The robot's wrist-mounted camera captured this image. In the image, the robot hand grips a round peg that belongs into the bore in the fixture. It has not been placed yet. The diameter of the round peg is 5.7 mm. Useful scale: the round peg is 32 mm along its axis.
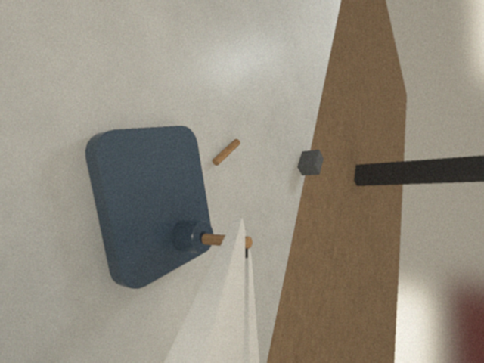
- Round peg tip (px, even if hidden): (205, 239)
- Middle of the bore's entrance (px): (203, 237)
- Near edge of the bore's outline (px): (199, 236)
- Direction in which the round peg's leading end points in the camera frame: [-0.71, 0.08, 0.70]
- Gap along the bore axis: 2.8 mm
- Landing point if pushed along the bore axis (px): (201, 238)
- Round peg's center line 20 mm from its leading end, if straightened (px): (235, 241)
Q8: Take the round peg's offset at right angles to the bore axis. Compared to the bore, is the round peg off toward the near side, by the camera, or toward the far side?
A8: Toward the near side, 1.5 mm.
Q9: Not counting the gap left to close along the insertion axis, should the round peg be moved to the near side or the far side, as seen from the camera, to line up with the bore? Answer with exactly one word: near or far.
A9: far
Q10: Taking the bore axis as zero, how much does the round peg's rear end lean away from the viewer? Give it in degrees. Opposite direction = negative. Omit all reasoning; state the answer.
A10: -9
